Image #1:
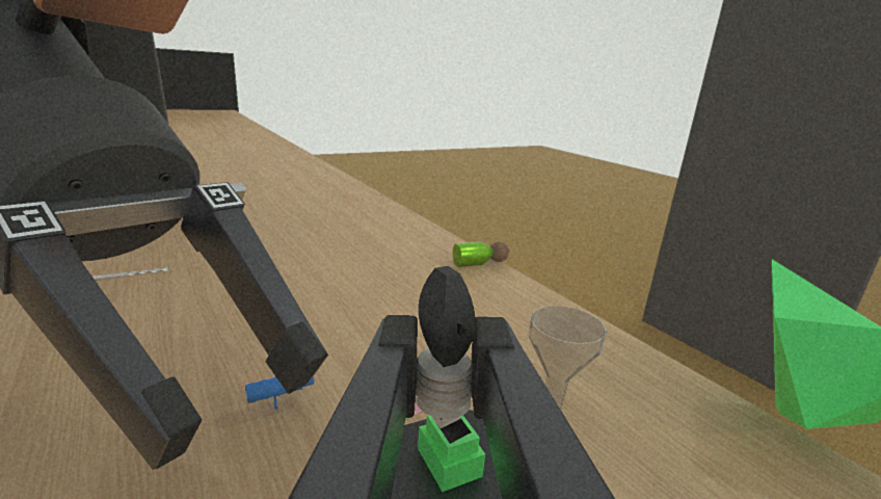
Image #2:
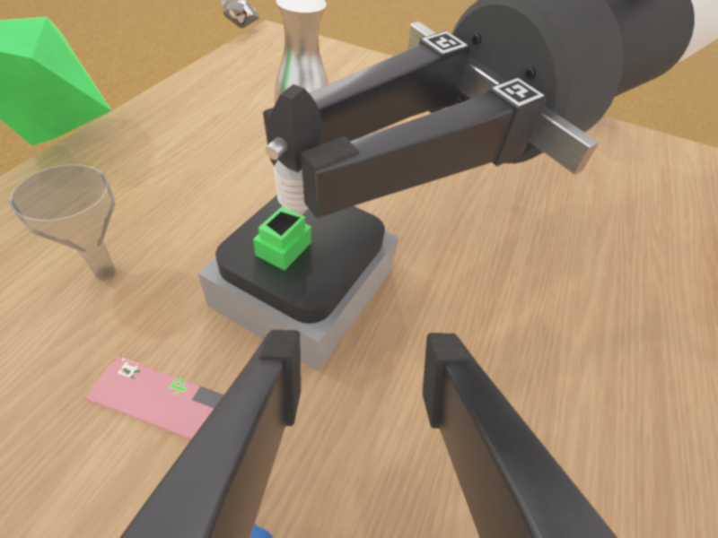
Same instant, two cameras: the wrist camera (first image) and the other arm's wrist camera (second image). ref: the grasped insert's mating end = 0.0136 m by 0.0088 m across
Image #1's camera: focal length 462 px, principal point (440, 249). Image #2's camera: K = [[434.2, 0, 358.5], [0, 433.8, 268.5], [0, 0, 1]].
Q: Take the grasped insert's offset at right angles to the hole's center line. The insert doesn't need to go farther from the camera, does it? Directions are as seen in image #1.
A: Yes, it does.

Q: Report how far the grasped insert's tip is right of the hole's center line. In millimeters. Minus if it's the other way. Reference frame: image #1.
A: -4

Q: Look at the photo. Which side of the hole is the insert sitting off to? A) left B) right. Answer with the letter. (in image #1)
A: A

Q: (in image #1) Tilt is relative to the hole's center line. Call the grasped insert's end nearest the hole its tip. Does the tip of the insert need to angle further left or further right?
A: Further left

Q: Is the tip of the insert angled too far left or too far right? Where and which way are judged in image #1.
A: Too far right

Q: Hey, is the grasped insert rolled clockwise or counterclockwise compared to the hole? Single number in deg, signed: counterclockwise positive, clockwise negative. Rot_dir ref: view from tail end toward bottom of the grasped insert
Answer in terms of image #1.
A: 1

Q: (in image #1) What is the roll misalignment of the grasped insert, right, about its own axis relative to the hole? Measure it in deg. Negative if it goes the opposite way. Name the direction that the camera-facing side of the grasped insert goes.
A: 1

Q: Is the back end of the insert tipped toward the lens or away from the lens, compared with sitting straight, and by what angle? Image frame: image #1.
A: Away from the lens, 4°

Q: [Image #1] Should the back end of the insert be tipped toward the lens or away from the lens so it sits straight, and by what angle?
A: Toward the lens, 4°

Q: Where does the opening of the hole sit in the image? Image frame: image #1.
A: (452, 426)

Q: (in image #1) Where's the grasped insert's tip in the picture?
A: (442, 413)

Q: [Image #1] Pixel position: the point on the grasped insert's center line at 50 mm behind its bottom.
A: (447, 278)

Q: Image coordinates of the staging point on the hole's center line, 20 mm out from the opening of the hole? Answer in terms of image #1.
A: (456, 381)

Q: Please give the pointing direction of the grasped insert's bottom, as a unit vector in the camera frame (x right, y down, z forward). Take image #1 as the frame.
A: [-0.03, 0.95, 0.30]

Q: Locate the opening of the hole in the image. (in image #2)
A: (282, 222)

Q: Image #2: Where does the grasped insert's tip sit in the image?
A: (301, 203)

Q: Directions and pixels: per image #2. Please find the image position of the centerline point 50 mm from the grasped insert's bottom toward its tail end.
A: (293, 98)

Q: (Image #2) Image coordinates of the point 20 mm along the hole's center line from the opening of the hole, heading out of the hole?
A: (280, 187)

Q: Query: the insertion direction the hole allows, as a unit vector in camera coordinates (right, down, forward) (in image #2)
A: [-0.09, 0.65, 0.76]

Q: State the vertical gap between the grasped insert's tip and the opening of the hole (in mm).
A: 12 mm

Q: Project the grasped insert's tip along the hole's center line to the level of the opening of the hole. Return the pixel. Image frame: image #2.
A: (301, 222)

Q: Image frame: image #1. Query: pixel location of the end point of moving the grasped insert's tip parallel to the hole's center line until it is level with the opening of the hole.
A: (440, 440)
